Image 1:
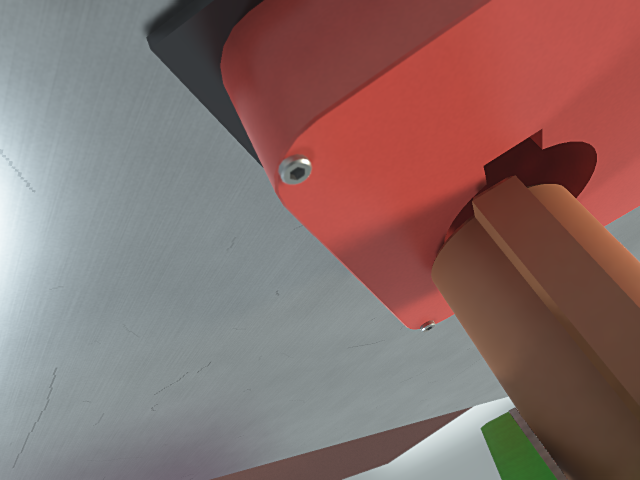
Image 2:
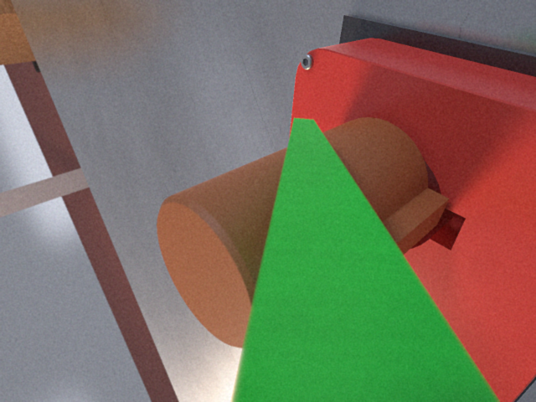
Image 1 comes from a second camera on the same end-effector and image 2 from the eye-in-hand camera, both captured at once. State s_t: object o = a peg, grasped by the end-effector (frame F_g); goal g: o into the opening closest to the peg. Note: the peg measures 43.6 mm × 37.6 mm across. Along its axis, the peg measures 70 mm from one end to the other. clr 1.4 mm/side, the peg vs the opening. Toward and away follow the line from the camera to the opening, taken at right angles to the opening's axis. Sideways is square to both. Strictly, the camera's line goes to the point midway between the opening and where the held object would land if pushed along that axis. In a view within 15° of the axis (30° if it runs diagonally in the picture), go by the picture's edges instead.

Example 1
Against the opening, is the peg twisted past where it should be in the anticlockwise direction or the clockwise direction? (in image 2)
clockwise

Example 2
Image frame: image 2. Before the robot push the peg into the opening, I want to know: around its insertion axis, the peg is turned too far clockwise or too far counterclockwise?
Too far clockwise

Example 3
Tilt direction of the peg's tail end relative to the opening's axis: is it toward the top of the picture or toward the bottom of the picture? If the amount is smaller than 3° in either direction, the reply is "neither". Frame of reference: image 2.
neither

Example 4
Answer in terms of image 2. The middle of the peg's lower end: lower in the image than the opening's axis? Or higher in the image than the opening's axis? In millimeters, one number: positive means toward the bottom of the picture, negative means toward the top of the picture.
-8

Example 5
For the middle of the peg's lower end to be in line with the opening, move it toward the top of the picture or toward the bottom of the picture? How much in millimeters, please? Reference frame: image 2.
Down, 8 mm
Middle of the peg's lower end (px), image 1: [496, 237]
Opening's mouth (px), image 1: [518, 209]
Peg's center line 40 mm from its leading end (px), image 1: [616, 386]
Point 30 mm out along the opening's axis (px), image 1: [610, 315]
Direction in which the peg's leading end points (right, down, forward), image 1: [-0.38, -0.74, 0.56]
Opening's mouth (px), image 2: [382, 195]
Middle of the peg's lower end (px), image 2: [373, 173]
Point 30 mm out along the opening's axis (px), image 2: [325, 232]
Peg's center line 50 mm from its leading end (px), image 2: [264, 237]
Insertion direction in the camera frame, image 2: [0.72, -0.36, 0.59]
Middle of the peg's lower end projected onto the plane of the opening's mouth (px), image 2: [376, 171]
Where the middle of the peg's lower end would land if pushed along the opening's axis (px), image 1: [493, 233]

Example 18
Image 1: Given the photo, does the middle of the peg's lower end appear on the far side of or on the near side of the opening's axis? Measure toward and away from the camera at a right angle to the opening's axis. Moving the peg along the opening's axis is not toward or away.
Far side
